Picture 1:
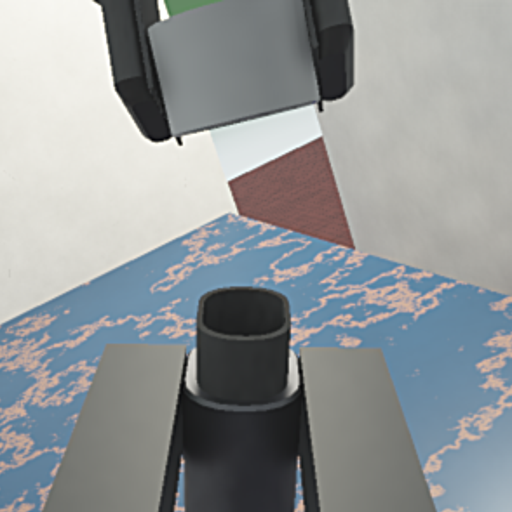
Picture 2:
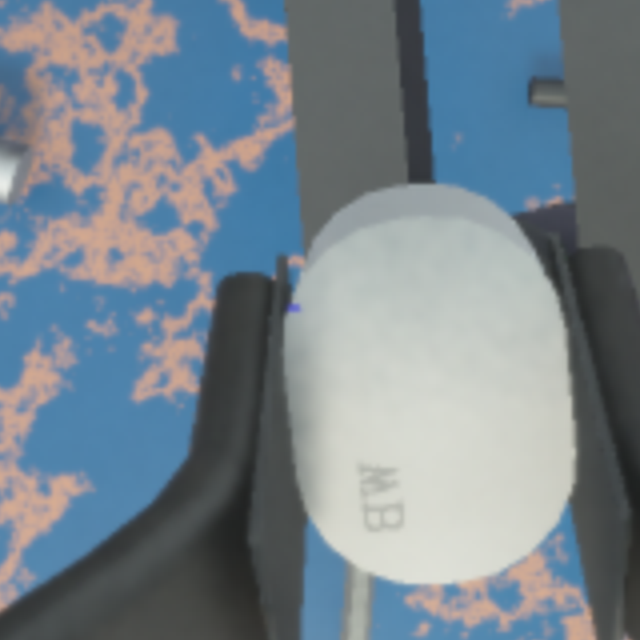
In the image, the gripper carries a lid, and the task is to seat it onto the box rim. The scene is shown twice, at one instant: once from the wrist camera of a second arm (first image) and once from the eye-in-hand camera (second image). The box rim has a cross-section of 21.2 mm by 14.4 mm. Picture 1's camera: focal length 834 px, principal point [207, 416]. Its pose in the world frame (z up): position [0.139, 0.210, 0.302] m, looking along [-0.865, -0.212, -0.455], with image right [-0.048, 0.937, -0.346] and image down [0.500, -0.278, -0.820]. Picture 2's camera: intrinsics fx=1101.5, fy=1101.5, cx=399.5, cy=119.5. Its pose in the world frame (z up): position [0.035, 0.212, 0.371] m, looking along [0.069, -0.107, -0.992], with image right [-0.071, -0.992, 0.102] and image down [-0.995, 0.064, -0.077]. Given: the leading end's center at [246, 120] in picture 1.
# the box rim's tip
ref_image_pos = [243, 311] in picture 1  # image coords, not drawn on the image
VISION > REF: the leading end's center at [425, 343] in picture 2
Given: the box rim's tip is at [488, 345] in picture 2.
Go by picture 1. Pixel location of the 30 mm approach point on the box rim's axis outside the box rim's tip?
[248, 108]
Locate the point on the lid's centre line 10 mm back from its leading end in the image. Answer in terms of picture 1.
[230, 40]
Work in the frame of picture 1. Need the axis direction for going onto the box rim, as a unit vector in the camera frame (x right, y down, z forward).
[0.00, 0.87, 0.50]
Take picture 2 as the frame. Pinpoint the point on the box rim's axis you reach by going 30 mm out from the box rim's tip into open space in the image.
[425, 401]
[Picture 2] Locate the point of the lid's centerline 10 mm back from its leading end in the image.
[428, 388]
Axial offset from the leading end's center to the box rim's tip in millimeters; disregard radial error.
29.3 mm
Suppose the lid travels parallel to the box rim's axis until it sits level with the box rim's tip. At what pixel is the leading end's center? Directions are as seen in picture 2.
[487, 303]
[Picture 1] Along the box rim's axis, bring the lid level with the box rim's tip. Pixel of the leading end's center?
[242, 322]
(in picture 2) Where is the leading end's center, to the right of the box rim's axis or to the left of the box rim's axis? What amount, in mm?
0.1 mm left
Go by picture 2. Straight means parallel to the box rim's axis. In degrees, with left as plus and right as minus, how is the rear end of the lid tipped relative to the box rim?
-14°
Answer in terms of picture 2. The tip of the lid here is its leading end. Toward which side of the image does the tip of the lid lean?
Left
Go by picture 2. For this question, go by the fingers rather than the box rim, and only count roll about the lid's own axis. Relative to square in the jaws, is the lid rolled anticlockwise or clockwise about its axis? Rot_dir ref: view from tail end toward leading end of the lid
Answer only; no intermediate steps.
anticlockwise
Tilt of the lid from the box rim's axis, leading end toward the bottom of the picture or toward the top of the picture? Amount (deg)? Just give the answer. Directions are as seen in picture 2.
10° up
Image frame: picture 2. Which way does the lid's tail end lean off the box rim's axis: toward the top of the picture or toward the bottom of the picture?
down
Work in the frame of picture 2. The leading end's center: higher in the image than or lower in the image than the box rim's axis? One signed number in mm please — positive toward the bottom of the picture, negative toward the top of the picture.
-4.4
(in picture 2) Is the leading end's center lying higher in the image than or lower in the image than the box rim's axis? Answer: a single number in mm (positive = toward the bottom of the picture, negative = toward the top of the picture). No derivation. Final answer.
-4.4
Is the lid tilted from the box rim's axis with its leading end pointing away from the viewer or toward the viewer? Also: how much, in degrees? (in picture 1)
11° toward
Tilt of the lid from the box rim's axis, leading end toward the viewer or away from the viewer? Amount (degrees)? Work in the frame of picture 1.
11° toward
